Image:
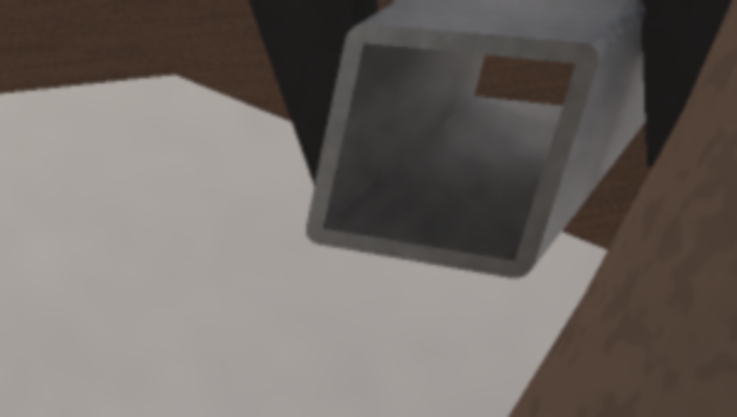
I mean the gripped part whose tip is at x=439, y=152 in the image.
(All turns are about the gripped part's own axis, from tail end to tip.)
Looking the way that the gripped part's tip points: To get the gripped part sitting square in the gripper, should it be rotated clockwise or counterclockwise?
Clockwise
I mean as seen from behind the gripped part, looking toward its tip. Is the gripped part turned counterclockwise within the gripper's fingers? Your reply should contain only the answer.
Yes
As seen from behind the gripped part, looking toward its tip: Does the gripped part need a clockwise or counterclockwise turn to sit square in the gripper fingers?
Clockwise
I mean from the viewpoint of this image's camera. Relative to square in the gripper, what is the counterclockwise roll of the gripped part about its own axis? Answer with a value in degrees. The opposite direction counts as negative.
-18.7
